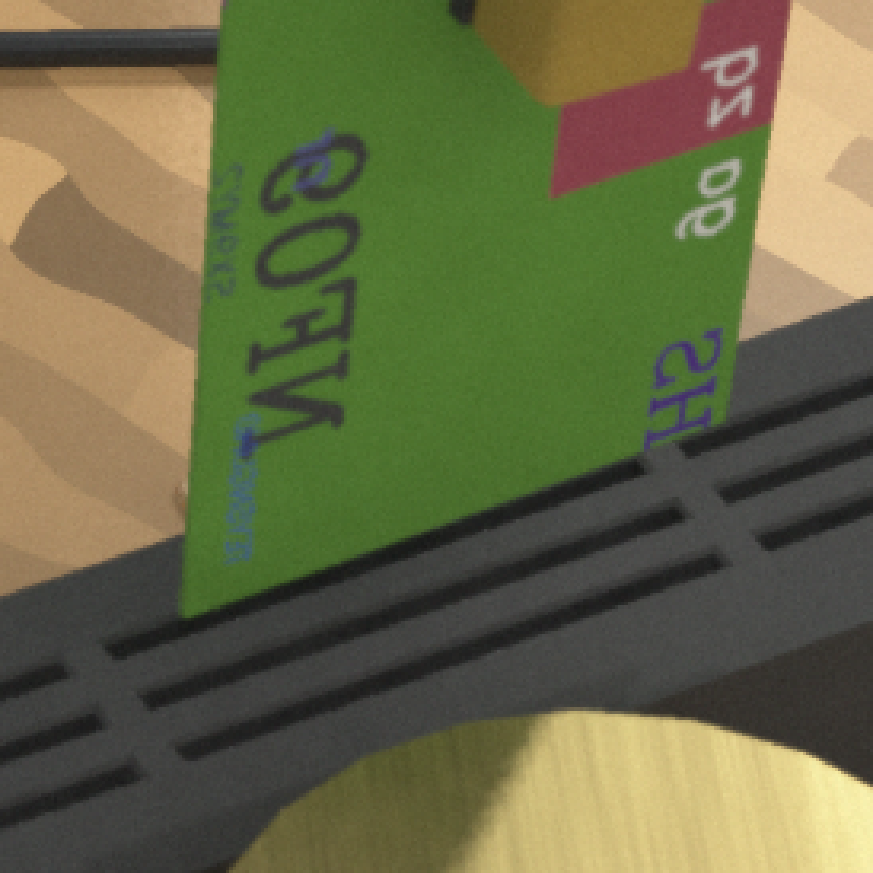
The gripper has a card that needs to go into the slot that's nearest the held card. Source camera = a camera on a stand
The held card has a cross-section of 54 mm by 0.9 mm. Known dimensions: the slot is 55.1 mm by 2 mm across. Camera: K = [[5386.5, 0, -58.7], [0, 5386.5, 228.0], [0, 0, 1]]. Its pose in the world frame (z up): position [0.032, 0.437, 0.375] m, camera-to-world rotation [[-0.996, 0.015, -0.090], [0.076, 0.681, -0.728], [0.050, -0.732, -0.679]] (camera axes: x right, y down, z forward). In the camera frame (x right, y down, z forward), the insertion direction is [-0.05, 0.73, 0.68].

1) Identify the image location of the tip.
(457, 516)
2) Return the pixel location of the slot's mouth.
(456, 651)
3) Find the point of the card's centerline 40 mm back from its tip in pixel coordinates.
(498, 162)
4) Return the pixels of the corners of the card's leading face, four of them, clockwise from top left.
(193, 608), (706, 421), (711, 427), (198, 615)
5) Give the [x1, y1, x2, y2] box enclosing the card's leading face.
[193, 421, 711, 615]
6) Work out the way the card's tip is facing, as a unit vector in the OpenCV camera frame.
[-0.02, 0.75, 0.67]
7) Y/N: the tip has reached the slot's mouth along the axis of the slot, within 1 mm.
No
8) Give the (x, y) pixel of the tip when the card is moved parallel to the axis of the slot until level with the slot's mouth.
(437, 639)
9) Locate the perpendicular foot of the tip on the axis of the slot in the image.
(477, 528)
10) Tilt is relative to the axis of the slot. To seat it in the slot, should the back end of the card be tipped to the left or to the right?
right
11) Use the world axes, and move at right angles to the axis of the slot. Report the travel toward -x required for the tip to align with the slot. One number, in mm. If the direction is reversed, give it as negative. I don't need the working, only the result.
1.5
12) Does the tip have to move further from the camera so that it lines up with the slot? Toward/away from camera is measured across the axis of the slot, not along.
No
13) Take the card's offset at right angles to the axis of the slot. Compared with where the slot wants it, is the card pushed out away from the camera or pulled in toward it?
Pushed out
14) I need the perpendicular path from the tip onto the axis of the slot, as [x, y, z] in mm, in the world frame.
[-1.5, 1.5, 0.0]
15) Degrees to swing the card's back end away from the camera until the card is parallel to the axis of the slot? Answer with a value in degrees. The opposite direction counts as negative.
-1
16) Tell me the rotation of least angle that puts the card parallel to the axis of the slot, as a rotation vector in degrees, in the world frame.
[-1, -2, 0]
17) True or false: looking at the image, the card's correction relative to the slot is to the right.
True
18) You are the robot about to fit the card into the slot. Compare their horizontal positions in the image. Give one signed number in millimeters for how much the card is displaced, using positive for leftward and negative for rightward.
+1.8 mm
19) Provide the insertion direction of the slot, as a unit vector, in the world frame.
[0.00, 0.00, -1.00]
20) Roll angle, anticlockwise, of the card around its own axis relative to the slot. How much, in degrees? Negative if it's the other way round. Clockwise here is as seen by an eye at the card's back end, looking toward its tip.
0
